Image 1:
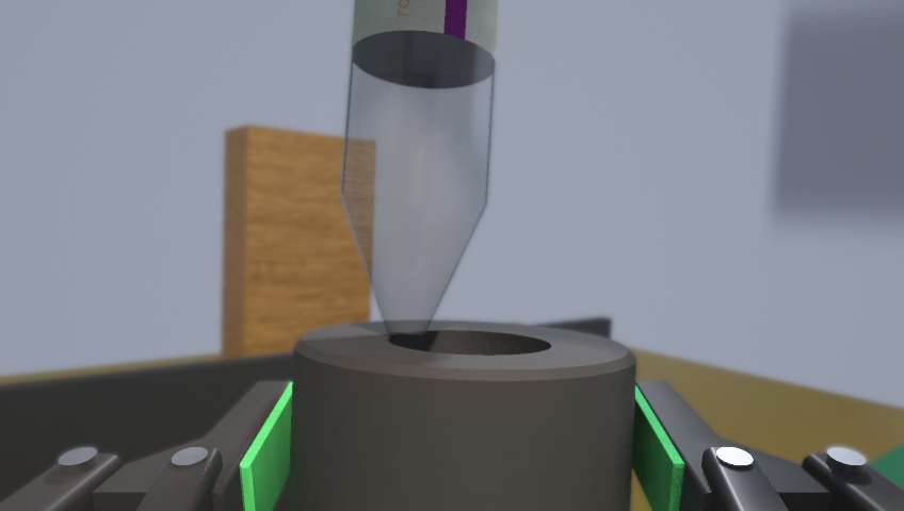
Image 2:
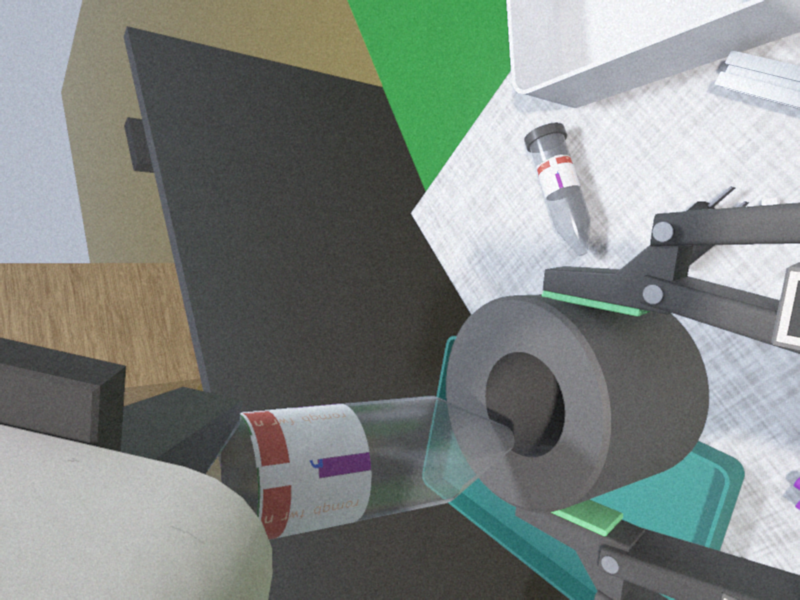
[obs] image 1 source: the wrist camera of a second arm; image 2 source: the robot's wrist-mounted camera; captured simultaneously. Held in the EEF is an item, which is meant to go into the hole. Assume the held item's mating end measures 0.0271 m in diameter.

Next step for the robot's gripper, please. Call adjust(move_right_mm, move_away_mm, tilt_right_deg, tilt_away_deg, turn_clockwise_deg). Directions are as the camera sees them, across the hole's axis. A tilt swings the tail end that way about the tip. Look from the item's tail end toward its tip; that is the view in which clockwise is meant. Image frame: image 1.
adjust(11.3, -4.1, -1, -5, 0)
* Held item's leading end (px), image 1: (405, 333)
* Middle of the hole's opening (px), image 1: (469, 341)
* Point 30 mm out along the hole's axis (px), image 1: (475, 170)
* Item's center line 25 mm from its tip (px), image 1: (414, 197)
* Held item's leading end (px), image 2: (506, 438)
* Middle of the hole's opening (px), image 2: (522, 404)
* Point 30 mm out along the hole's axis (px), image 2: (438, 420)
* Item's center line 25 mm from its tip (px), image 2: (432, 449)
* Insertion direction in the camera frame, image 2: [0.80, -0.03, 0.59]
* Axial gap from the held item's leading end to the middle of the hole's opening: 0.5 mm
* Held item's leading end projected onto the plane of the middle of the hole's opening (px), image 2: (507, 438)
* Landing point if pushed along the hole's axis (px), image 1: (405, 335)

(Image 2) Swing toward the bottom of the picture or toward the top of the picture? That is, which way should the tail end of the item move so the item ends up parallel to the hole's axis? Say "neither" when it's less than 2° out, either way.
Down

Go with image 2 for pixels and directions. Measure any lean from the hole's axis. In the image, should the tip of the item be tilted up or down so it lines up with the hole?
up
